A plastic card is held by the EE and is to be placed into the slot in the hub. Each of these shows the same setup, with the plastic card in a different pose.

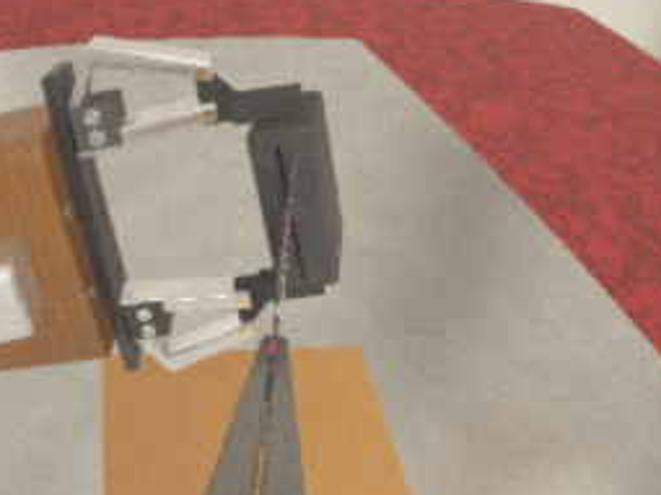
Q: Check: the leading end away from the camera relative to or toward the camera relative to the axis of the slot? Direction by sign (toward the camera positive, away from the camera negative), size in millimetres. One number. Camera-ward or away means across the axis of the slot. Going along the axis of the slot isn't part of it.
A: 0.0
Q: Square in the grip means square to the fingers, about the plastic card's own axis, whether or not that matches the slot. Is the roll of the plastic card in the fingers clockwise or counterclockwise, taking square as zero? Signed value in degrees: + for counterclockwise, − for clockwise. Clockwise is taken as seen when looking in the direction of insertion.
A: 0

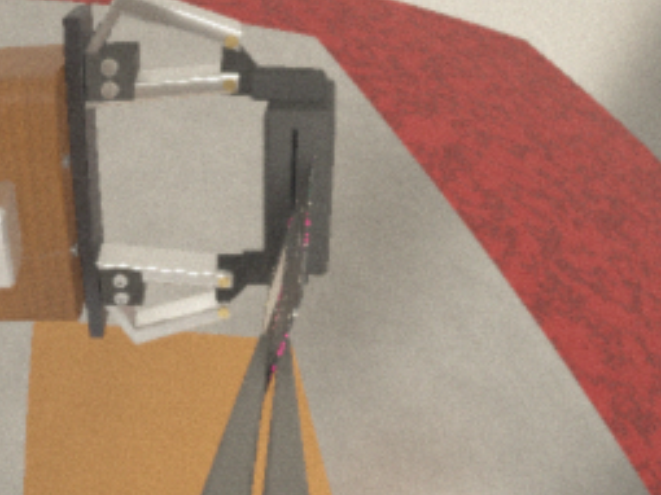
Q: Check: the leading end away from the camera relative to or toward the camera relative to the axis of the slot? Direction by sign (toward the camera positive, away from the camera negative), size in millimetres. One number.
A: -7.2
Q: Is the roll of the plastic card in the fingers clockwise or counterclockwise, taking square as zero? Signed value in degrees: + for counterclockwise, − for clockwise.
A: -12

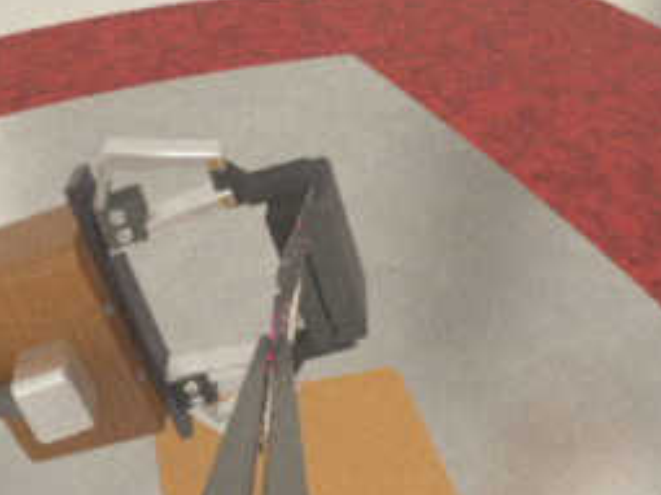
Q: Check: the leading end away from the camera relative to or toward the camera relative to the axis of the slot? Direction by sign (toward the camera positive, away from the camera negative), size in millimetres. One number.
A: 14.5
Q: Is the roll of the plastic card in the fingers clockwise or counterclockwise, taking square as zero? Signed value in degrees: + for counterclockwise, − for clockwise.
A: 0

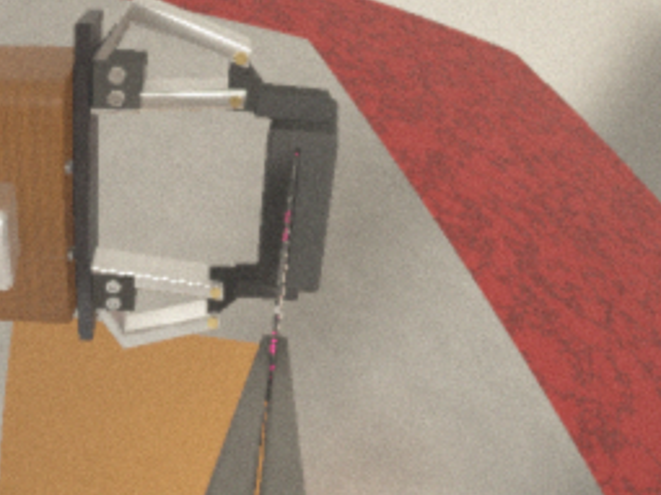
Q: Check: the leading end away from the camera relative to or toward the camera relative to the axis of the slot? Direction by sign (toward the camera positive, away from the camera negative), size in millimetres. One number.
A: 0.0
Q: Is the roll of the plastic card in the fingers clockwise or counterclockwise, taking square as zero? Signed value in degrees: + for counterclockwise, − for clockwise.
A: 0

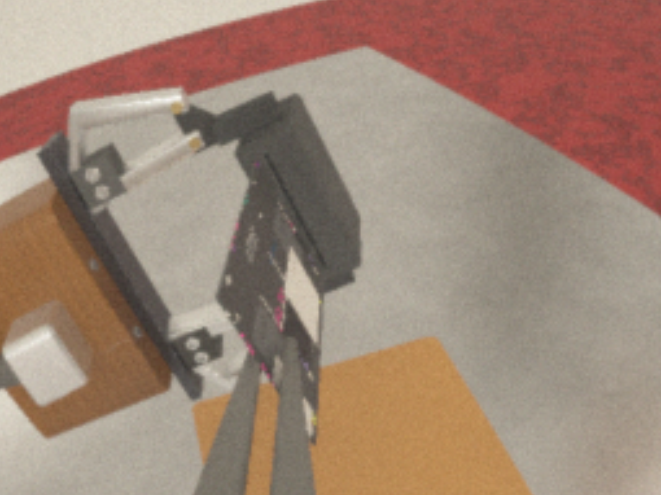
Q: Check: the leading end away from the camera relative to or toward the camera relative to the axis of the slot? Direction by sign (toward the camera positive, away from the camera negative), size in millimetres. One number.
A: 2.9
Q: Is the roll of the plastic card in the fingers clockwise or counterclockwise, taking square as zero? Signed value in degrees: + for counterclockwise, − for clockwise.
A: 32

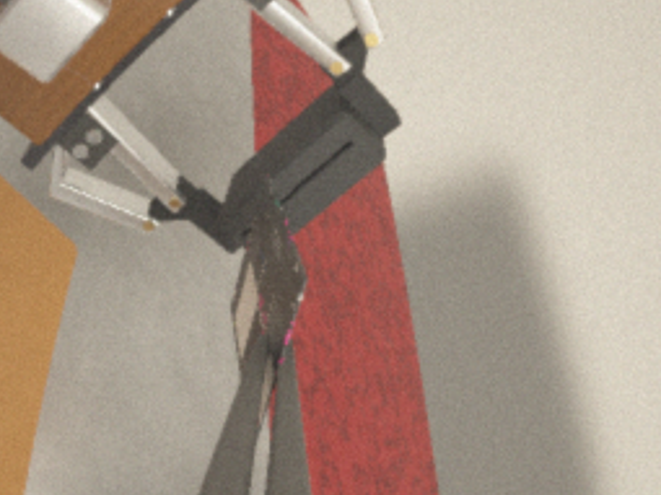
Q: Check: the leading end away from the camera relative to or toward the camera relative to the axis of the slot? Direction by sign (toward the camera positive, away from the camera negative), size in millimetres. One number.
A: -19.8
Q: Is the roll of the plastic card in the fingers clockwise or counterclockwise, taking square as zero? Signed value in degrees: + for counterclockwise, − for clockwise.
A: -10
